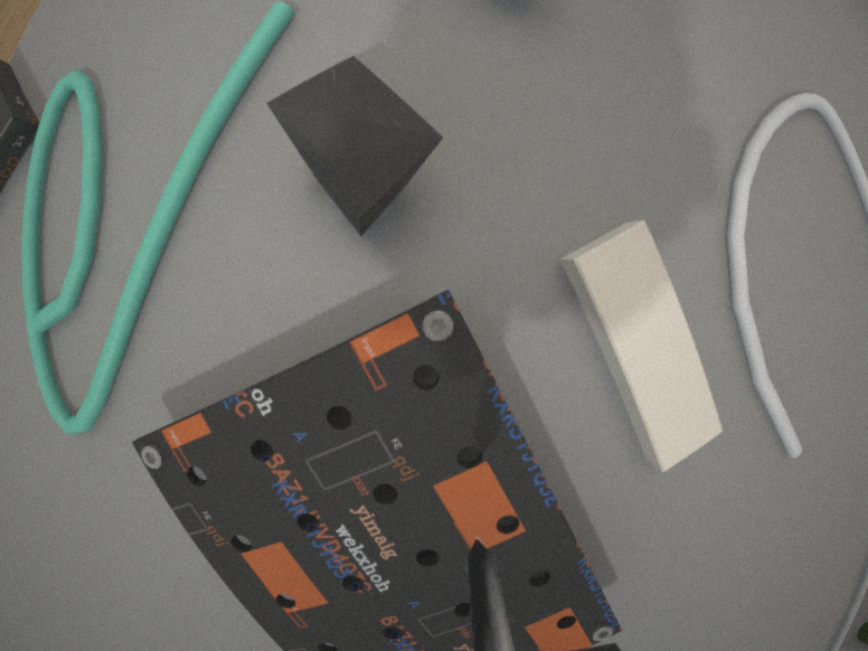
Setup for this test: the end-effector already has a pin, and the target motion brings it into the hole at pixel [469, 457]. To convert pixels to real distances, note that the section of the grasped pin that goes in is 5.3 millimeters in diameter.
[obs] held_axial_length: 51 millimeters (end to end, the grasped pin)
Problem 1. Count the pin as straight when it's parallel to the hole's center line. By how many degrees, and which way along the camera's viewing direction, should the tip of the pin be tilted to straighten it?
5° toward the camera
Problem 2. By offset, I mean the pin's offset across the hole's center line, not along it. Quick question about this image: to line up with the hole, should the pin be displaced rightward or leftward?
It should be displaced rightward.
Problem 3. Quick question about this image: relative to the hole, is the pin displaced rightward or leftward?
It's displaced leftward.
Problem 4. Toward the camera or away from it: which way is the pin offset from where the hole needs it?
Away
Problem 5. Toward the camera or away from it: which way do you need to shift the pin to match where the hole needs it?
Toward
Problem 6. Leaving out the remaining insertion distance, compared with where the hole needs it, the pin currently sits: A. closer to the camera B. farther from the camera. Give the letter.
B
